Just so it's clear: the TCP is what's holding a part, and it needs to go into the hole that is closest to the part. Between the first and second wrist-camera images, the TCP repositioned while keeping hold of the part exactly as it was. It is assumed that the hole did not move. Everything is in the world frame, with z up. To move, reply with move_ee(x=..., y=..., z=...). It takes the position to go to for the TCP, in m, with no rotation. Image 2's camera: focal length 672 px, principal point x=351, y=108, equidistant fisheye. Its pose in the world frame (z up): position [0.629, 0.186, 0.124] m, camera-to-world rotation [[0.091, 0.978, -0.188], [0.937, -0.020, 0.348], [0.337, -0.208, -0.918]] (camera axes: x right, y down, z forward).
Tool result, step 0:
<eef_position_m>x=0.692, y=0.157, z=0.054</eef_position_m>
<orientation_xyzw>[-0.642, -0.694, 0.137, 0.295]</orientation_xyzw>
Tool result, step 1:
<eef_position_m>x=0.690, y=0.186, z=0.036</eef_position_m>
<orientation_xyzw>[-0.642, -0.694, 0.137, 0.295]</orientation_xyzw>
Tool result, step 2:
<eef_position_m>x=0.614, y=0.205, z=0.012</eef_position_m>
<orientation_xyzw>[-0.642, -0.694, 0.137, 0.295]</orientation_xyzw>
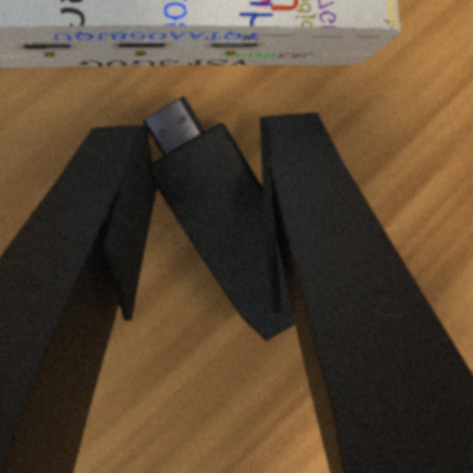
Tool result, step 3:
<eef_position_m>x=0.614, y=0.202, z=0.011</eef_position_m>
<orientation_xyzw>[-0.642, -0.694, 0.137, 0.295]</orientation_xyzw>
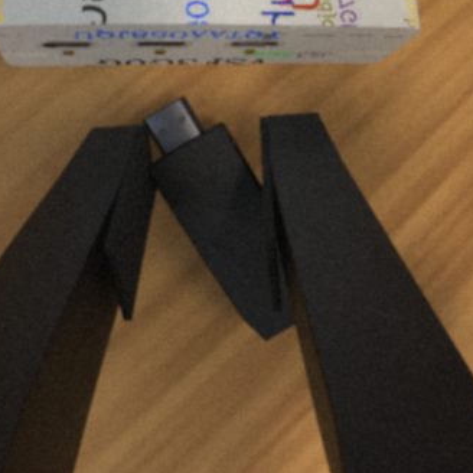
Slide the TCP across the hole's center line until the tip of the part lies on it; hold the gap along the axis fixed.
move_ee(x=0.614, y=0.202, z=0.011)
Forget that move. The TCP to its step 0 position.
move_ee(x=0.692, y=0.157, z=0.054)
